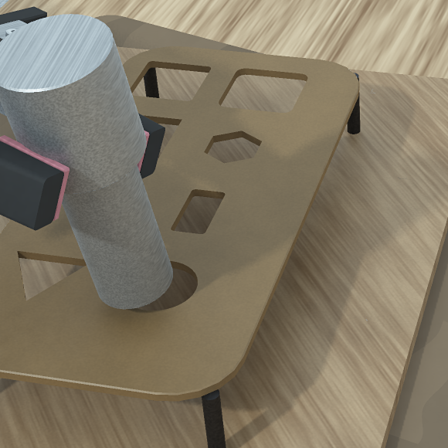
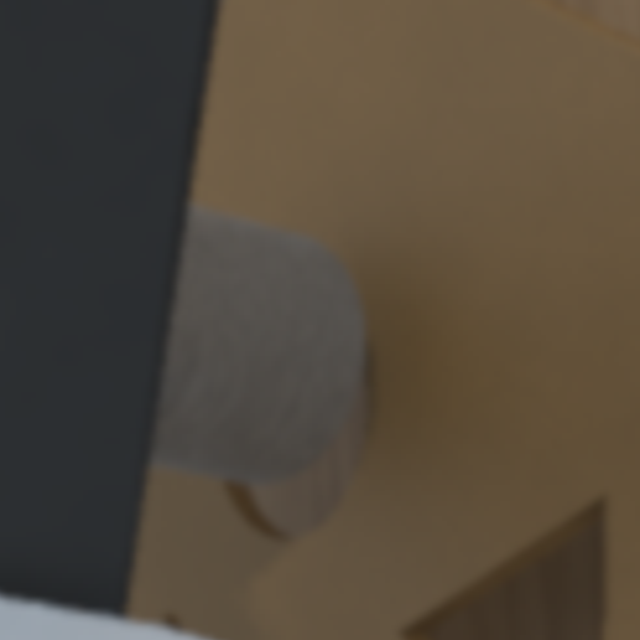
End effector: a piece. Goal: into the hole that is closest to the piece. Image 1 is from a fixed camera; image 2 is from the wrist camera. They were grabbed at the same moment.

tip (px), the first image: (136, 285)
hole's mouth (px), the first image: (158, 285)
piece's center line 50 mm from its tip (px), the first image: (88, 155)
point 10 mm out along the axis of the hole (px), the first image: (154, 258)
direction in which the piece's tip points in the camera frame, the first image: [0.14, 0.72, 0.68]
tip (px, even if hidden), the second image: (283, 361)
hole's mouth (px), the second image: (284, 412)
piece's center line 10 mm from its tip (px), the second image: (197, 340)
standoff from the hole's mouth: 5 mm
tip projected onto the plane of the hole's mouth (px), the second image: (331, 366)
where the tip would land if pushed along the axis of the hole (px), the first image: (139, 298)

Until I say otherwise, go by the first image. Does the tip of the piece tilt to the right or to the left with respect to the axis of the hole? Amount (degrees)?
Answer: right, 8.1°

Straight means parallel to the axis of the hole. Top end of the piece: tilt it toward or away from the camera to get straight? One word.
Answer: away

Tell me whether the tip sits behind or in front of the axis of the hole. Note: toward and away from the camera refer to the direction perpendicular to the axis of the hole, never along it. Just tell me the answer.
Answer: in front

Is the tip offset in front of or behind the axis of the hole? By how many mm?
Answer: in front, 5 mm

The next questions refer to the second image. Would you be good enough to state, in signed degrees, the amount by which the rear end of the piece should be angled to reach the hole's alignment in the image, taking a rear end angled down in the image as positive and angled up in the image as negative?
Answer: +4.9°

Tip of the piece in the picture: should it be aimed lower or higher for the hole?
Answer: higher
